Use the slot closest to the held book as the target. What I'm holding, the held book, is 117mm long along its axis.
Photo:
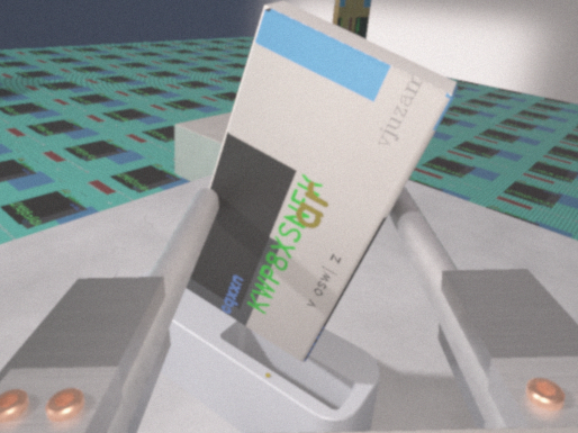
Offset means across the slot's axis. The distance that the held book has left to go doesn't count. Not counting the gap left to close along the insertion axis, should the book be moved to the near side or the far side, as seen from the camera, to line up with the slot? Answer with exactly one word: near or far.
near

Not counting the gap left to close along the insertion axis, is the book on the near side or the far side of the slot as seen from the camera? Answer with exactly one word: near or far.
far

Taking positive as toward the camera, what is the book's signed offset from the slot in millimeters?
-5.3 mm

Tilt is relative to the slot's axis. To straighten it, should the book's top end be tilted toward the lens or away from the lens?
Away from the lens, 11 degrees.

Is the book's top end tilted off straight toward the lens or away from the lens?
Toward the lens, 11 degrees.

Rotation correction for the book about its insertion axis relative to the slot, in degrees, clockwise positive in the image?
+13

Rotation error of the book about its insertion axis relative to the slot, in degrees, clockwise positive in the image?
-13

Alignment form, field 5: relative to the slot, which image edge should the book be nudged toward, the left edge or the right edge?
Right edge

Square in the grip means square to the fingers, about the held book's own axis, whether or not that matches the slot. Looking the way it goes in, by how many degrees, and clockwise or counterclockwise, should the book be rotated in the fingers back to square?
It should be rotated 24° counterclockwise back to square.

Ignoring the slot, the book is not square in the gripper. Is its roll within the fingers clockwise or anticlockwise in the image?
Clockwise

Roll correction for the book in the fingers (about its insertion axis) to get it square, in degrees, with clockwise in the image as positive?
-24°

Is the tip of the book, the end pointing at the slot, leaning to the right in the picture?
No
